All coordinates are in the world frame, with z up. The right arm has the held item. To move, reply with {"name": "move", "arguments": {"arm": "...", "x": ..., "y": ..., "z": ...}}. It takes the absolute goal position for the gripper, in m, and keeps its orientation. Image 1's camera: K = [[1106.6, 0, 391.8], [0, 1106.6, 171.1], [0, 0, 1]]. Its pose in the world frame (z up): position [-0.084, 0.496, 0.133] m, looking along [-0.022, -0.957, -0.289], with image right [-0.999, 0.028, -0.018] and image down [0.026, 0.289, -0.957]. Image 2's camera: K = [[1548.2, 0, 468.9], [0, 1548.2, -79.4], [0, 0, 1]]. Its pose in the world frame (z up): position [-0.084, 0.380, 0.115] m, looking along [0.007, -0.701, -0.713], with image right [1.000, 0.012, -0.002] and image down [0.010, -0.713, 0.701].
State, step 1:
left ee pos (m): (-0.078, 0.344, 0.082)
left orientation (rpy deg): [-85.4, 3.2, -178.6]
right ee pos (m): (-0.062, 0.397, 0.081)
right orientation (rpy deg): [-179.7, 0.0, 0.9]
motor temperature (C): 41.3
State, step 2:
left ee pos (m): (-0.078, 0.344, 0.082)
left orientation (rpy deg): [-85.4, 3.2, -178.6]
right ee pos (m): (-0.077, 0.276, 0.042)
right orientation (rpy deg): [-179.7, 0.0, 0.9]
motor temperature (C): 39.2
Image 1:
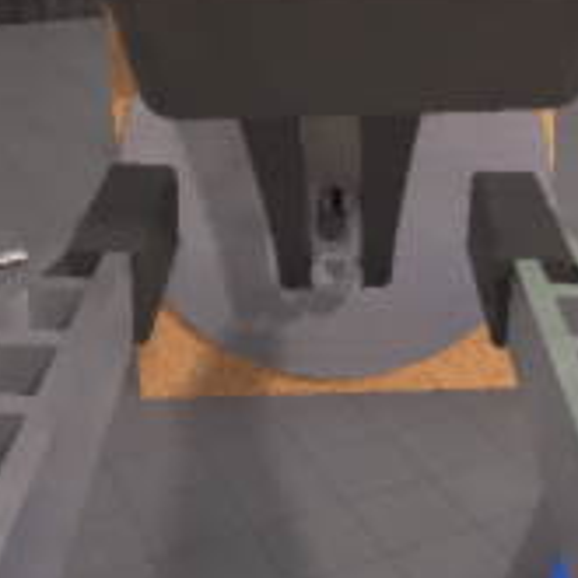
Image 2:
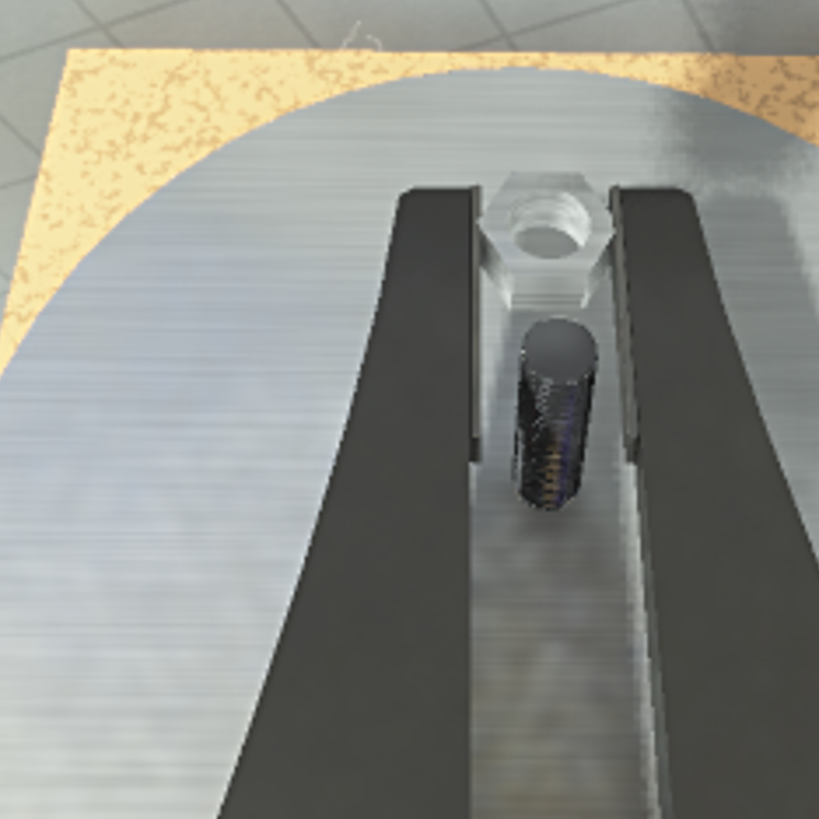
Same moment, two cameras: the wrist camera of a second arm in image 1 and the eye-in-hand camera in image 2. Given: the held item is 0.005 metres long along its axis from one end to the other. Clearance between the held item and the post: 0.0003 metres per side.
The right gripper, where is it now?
(-0.077, 0.276, 0.042)
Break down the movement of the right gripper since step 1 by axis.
(-0.015, -0.121, -0.039)
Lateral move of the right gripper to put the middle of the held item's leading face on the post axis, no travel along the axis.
{"name": "move", "arguments": {"arm": "right", "x": -0.076, "y": 0.276, "z": 0.050}}
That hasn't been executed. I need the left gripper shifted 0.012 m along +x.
{"name": "move", "arguments": {"arm": "left", "x": -0.066, "y": 0.344, "z": 0.082}}
